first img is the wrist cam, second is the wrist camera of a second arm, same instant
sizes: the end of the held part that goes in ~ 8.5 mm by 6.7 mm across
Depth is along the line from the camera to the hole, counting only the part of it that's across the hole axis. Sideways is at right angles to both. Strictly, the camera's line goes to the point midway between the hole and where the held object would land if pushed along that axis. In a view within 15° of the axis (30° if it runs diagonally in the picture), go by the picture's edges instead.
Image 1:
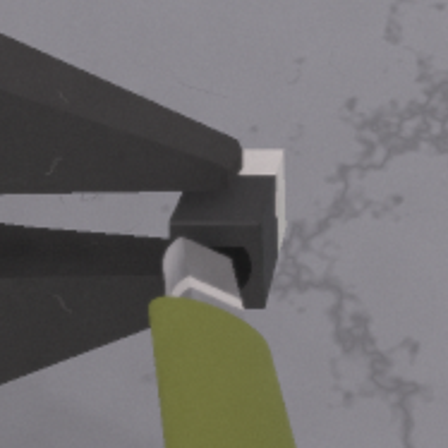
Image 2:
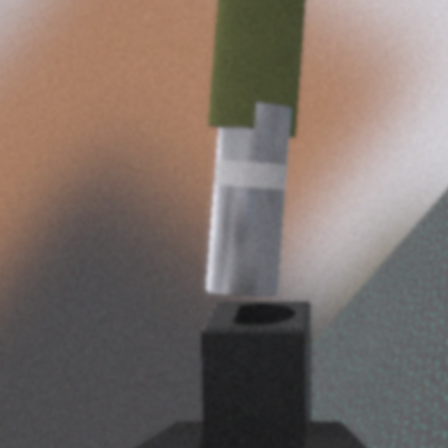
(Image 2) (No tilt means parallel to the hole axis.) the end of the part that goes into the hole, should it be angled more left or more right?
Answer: right

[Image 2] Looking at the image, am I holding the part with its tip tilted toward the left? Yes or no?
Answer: Yes

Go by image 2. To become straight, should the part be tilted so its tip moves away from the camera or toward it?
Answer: It should be tilted so its tip moves away from the camera.

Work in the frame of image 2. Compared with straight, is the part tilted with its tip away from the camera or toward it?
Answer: It's tilted with its tip toward the camera.

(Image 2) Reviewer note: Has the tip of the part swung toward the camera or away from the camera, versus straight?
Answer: The tip has swung 12° toward the camera.

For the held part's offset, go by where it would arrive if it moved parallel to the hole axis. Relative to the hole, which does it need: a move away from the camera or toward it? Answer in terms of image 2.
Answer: away

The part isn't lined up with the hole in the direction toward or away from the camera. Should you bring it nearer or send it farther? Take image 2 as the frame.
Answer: Farther

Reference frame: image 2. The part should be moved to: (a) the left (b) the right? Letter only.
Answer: b

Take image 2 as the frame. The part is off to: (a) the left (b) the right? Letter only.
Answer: a

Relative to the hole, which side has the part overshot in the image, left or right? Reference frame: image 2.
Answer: Left
